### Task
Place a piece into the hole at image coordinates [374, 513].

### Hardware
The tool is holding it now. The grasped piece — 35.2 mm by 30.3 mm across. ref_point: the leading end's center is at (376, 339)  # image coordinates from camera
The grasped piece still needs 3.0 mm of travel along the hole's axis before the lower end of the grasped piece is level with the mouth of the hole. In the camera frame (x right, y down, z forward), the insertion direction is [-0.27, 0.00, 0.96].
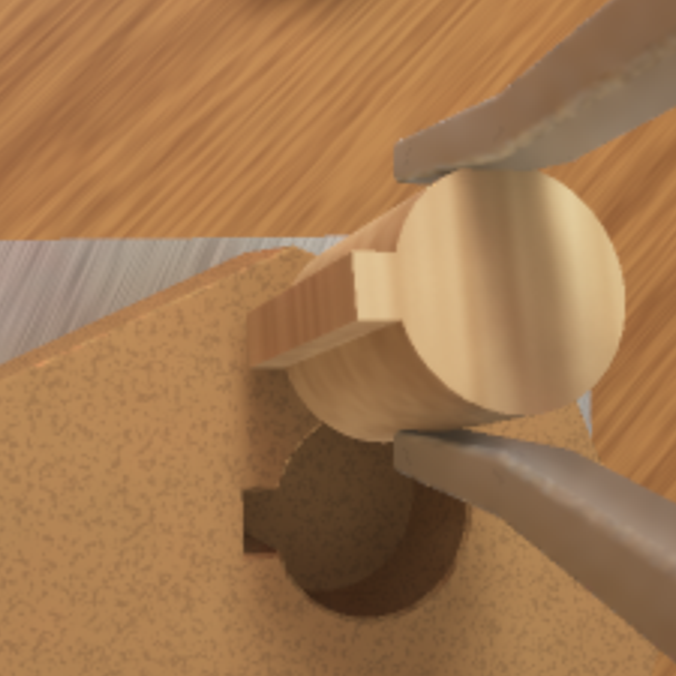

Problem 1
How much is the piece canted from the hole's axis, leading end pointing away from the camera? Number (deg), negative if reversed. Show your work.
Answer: Leading end at (376, 339)
30 mm back along its center line: (479, 299)
If it were straight, that would be at (483, 345)
The difference has a component of 10.6 px nearer to the camera
At about 7.29 px/mm, that's 10.6 / 7.29 = 1.5 mm
Its tail end leans asin(1.5 / 30) = 3° that way, so its leading end points further from the camera
Answer: 3

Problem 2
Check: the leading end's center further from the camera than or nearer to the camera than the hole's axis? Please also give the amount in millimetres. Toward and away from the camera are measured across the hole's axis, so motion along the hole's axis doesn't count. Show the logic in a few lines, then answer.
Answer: Leading end at (376, 339), hole at (374, 513)
Gap along the axis ≈ 3.0 mm
Pushed straight in, it lands at (367, 339)
Its miss has a component of 42.5 px nearer to the camera
Scale that way ≈ 6.08 px/mm
Offset = 42.5 / 6.08 = 7.0 mm
Answer: 7.0 mm nearer

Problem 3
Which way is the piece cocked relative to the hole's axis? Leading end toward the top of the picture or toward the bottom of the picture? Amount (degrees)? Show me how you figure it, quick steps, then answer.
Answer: Leading end at (376, 339)
30 mm back along its center line: (479, 299)
If it were straight, that would be at (483, 345)
The difference has a component of 44.5 px toward the top of the picture
At about 8.09 px/mm, that's 44.5 / 8.09 = 5.5 mm
Its tail end leans asin(5.5 / 30) = 11° that way, so its leading end points toward the bottom of the picture
Answer: 11° down
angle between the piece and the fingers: 11°
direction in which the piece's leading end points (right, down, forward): [-0.26, 0.19, 0.95]
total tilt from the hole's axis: 11°
